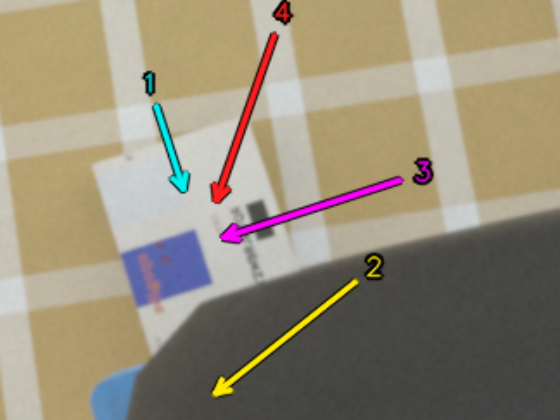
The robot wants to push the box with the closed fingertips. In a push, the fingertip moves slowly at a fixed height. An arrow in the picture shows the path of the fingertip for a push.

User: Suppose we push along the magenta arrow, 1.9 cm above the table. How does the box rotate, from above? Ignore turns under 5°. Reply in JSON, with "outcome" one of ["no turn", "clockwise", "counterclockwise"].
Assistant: {"outcome": "no turn"}
